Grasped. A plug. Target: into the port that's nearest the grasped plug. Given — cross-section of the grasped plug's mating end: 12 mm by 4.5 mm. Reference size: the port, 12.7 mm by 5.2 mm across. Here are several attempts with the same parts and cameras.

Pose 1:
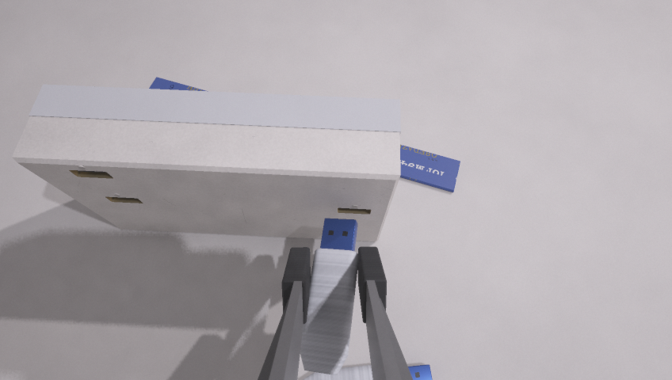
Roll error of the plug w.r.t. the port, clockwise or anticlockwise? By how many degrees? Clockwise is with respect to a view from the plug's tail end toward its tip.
anticlockwise, 13 degrees
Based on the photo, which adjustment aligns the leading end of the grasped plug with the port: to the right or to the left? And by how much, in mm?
right, 5 mm
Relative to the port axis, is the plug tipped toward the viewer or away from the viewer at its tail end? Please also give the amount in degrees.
away, 1 degree
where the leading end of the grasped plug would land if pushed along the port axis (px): [341, 208]
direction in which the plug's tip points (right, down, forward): [0.13, -0.91, 0.40]

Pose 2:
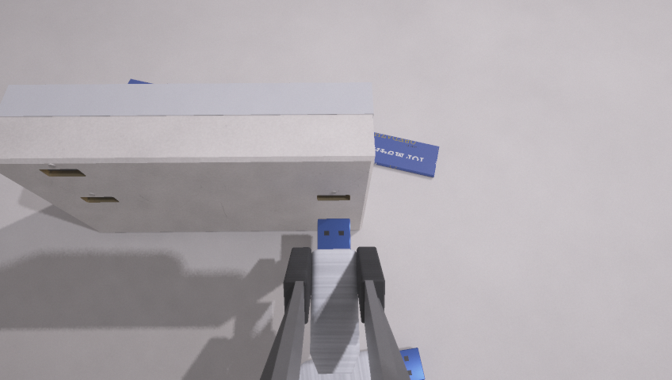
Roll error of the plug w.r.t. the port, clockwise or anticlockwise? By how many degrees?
0 degrees
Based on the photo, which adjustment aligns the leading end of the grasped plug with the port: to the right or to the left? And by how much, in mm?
0 mm
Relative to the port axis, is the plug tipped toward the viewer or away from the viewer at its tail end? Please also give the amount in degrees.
0 degrees
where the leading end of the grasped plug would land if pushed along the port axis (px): [333, 197]
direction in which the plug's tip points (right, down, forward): [-0.01, -0.91, 0.42]
